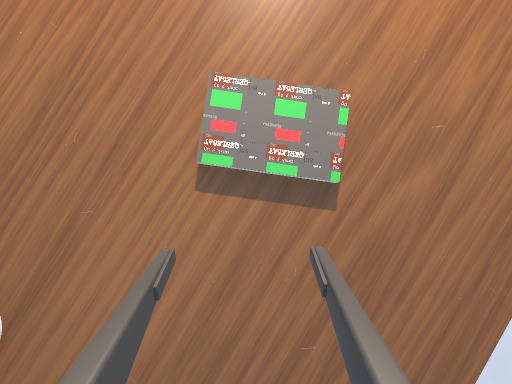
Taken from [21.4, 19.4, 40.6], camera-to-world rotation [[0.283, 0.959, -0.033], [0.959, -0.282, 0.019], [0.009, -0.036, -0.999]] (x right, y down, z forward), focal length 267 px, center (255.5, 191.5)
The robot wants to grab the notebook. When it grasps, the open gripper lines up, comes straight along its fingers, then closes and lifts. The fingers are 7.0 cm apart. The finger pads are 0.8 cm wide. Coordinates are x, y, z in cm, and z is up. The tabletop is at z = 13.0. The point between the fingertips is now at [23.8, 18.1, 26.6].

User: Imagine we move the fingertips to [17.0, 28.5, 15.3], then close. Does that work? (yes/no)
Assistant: no
